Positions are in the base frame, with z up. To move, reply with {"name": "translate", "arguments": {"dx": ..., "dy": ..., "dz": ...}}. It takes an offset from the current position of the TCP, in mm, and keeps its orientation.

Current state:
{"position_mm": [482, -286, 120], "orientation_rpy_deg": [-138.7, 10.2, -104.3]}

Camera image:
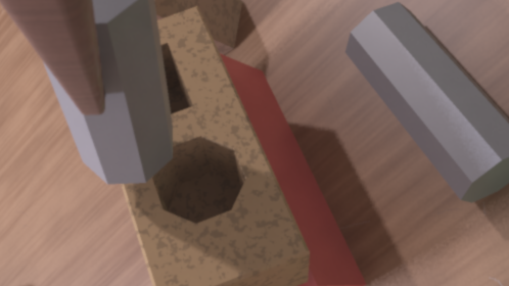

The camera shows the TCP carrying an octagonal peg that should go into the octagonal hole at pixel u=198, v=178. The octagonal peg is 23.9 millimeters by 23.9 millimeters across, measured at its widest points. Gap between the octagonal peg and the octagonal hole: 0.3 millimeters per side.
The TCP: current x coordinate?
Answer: 482 mm
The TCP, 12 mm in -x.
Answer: {"name": "translate", "arguments": {"dx": -12, "dy": 0, "dz": 0}}
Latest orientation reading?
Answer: [-138.7, 10.2, -104.3]
